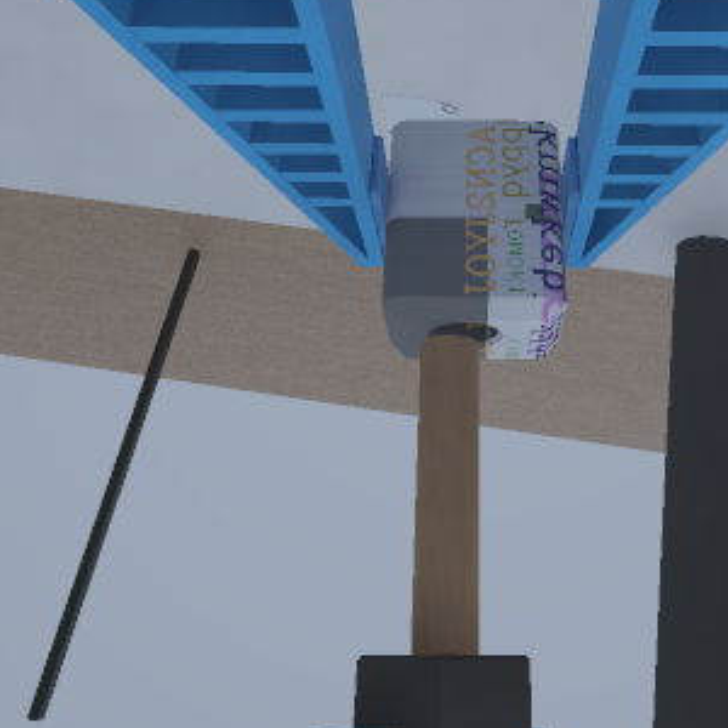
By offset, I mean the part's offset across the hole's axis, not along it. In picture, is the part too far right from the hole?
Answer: No
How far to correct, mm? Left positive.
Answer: -2.3 mm
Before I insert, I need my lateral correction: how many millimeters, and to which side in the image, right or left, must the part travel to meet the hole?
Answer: 2.3 mm, right
